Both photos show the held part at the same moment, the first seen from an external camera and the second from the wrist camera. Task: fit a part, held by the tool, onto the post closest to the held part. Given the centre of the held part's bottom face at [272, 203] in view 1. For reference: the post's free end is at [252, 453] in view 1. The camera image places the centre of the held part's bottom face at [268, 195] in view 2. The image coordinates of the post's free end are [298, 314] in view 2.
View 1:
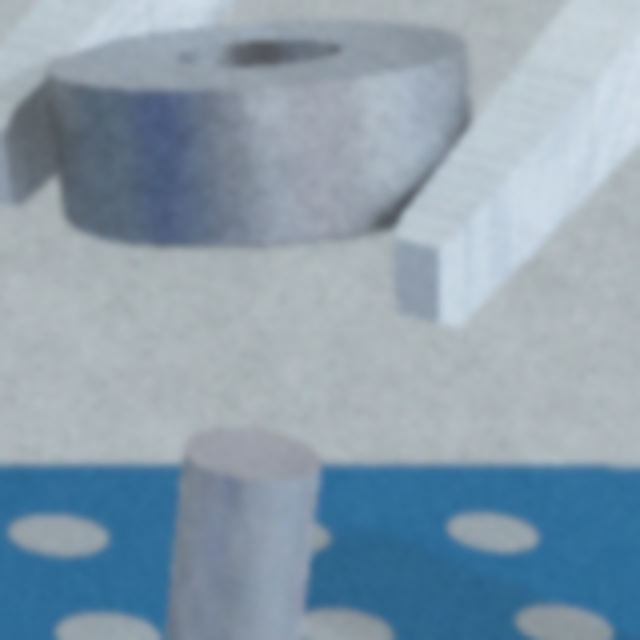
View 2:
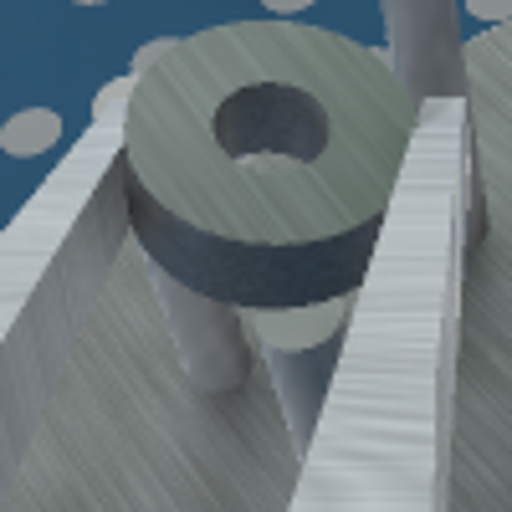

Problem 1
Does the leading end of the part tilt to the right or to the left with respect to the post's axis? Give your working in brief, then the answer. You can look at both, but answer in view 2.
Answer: Leading end at [268, 195]
10 mm back along its center line: [271, 126]
If it were straight, that would be at [248, 123]
The difference has a component of 21.4 px to the right
At about 10.79 px/mm, that's 21.4 / 10.79 = 2.0 mm
Its rear end leans asin(2.0 / 10) = 12° that way, so its leading end points to the left
So: left

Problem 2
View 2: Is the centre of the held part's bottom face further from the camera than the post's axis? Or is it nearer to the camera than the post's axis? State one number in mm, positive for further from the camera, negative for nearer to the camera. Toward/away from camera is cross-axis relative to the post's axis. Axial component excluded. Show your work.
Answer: View 2: leading end at [268, 195], post at [298, 314]
View 1: leading end at [272, 203], post at [252, 453]
Let g be the gap along the axis, d the offset away from view 2's camera, and s the offset to the right in view 2
s ≈ 0.4 mm
In view 2 it looks 11.7 mm out along the axis: 0.64 g + 0.77 d = 11.7
In view 1 it looks 16.7 mm out along the axis: 0.93 g - 0.38 d + 0.02 s = 16.7
Solving: g = 18.0 mm, d = 0.2 mm
So: 0.2

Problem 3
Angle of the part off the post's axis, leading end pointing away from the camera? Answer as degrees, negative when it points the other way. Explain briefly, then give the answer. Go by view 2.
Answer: Leading end at [268, 195]
10 mm back along its center line: [271, 126]
If it were straight, that would be at [248, 123]
The difference has a component of 7.3 px nearer to the camera
At about 7.64 px/mm, that's 7.3 / 7.64 = 1.0 mm
Its rear end leans asin(1.0 / 10) = 6° that way, so its leading end points further from the camera
So: 6
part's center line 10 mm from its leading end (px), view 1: [258, 53]
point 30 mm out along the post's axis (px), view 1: [296, 30]
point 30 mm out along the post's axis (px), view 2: [241, 112]
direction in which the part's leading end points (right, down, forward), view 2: [-0.18, 0.71, 0.68]
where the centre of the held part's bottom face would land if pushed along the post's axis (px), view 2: [301, 311]
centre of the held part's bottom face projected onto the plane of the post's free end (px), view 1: [246, 454]

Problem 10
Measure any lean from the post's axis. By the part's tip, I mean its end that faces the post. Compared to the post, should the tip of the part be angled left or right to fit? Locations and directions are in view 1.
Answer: Left.

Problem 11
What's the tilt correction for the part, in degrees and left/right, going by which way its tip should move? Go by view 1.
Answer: 11° left
